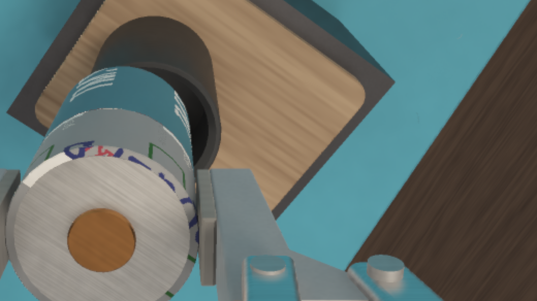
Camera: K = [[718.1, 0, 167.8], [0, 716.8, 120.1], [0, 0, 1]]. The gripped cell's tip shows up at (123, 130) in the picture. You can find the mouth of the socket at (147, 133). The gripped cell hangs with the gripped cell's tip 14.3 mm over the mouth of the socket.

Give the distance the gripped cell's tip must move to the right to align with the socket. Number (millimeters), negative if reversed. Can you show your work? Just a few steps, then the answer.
Tip at (123, 130), socket at (147, 133)
Gap along the axis ≈ 14.3 mm
Pushed straight in, it lands at (127, 110)
Its miss has a component of 22.8 px to the left
Scale that way ≈ 3.71 px/mm
Offset = 22.8 / 3.71 = 6.1 mm
So: 6.1
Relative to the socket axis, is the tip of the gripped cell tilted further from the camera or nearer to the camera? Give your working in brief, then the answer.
If it were straight, the gripped cell would be seen about 22° from end-on
It's seen about 18° from end-on
Its rear end leans 22 - 18 = 4° nearer to the camera, so its tip points further from the camera
So: further
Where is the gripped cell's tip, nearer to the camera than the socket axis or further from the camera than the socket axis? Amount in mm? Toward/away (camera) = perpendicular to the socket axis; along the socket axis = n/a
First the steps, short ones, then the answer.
Tip at (123, 130), socket at (147, 133)
Gap along the axis ≈ 14.3 mm
Pushed straight in, it lands at (127, 110)
Its miss has a component of 19.1 px nearer to the camera
Scale that way ≈ 3.44 px/mm
Offset = 19.1 / 3.44 = 5.6 mm
So: 5.6 mm nearer
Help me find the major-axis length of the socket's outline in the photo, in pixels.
123
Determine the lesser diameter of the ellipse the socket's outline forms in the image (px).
113
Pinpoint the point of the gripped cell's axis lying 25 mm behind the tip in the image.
(116, 165)
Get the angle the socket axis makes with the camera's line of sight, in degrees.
22
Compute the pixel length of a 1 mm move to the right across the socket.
3.7
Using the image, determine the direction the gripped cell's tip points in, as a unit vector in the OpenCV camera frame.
[0.00, -0.29, 0.96]
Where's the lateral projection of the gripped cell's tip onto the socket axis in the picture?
(144, 154)
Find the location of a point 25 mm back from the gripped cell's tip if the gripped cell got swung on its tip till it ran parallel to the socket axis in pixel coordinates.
(114, 172)
